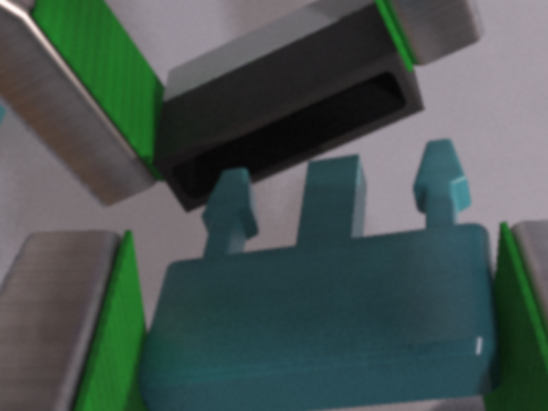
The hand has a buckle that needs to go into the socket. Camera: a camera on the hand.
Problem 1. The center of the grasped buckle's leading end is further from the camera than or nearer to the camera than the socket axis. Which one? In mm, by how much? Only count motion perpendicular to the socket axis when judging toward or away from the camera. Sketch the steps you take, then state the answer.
Leading end at x=338, y=170, socket at x=286, y=137
Gap along the axis ≈ 12.3 mm
Pushed straight in, it lands at x=333, y=121
Its miss has a component of 13.5 px nearer to the camera
Scale that way ≈ 7.04 px/mm
Offset = 13.5 / 7.04 = 1.9 mm
Final answer: nearer, 1.9 mm
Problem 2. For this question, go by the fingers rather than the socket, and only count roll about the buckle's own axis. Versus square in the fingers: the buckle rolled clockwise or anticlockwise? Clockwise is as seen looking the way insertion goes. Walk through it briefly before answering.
Across its leading end, its midline runs from x=227, y=186 to x=454, y=154
Square in the fingers, that would run from x=222, y=166 to x=455, y=175
So it's rolled about 13° anticlockwise
Final answer: anticlockwise
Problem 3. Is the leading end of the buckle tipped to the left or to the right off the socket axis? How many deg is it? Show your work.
Leading end at x=338, y=170
30 mm back along its center line: x=317, y=357
If it were straight, that would be at x=354, y=334
The difference has a component of 39.0 px to the left
At about 10.56 px/mm, that's 39.0 / 10.56 = 3.7 mm
Its tail end leans asin(3.7 / 30) = 7° that way, so its leading end points to the right
Final answer: right, 7°
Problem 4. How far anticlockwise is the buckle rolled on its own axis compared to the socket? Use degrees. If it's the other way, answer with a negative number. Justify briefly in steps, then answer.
Across its leading end, its midline runs from x=227, y=186 to x=454, y=154
Matched to the socket, that would run from x=236, y=205 to x=448, y=133
So it's rolled about 12° clockwise
Final answer: -12
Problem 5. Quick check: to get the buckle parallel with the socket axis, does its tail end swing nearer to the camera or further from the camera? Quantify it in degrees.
nearer, 6°
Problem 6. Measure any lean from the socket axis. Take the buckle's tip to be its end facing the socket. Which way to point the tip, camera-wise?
Away from the camera.
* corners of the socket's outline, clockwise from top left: x=168, y=168, x=391, y=67, x=409, y=106, x=190, y=202
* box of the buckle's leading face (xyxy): [221, 137, 457, 201]
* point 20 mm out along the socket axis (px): x=289, y=224
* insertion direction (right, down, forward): [-0.05, -0.62, 0.78]
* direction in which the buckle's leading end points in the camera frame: [0.07, -0.70, 0.71]
